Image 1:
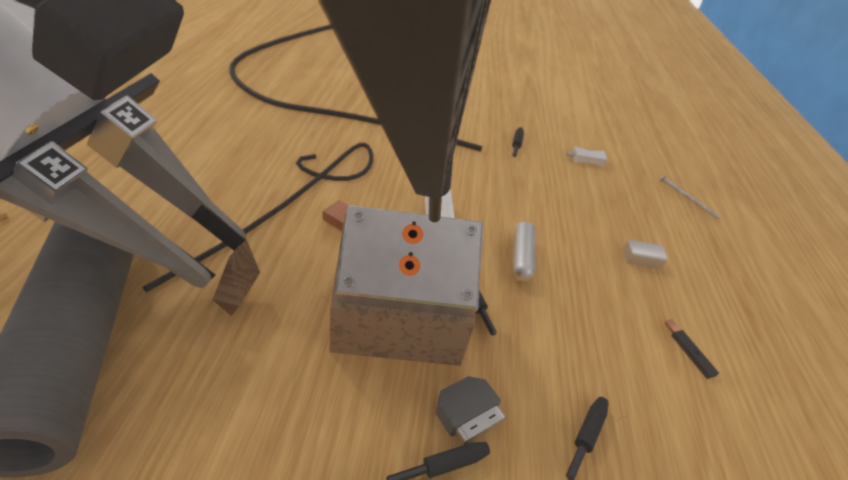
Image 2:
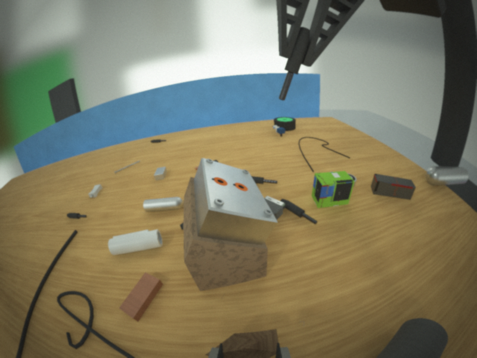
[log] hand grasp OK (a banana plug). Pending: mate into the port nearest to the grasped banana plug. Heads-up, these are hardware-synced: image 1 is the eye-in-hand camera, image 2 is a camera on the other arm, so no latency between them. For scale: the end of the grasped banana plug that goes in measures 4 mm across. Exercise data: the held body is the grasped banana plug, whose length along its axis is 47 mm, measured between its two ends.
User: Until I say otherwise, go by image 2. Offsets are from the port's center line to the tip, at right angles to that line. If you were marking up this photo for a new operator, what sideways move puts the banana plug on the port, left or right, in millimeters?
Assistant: Right, 1 mm
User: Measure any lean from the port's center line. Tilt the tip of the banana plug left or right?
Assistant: Left
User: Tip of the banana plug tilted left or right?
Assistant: Right
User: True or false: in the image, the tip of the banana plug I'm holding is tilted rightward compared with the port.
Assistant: True
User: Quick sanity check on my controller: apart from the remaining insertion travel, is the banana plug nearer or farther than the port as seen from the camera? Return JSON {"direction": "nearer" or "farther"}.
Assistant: {"direction": "farther"}
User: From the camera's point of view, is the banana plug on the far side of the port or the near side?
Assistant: The far side
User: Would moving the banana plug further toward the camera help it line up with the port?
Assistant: Yes
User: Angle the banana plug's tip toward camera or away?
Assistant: toward
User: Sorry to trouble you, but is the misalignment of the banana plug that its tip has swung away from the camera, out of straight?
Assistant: Yes
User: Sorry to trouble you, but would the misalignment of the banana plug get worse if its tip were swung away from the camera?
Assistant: Yes
